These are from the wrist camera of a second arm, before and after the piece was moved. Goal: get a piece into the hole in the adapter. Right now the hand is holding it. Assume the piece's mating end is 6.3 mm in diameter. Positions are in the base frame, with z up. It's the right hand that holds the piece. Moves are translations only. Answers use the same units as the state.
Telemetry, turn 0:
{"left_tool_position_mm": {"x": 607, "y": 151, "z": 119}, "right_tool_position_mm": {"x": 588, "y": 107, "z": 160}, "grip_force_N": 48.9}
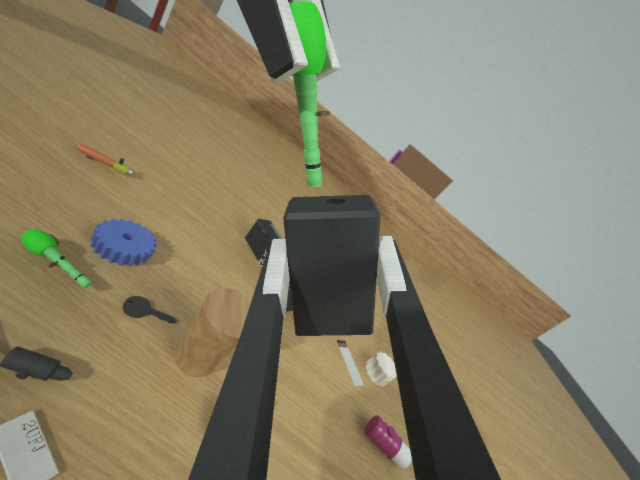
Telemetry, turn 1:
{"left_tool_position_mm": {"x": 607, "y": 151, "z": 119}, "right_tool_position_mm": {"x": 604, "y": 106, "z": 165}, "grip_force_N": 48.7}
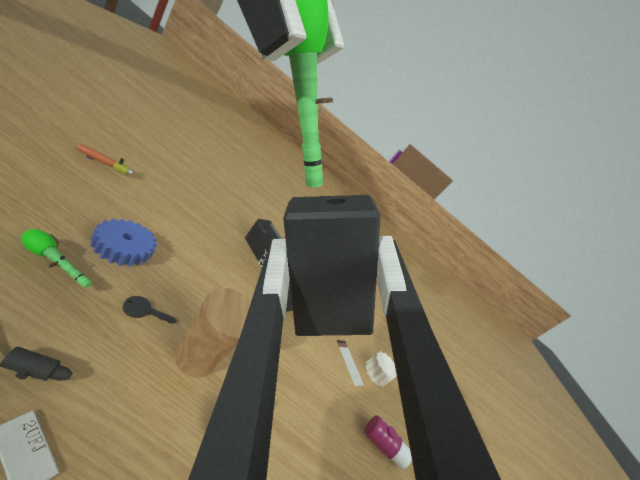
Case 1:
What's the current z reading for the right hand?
165
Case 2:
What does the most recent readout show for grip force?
48.7 N
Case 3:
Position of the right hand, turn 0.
{"x": 588, "y": 107, "z": 160}
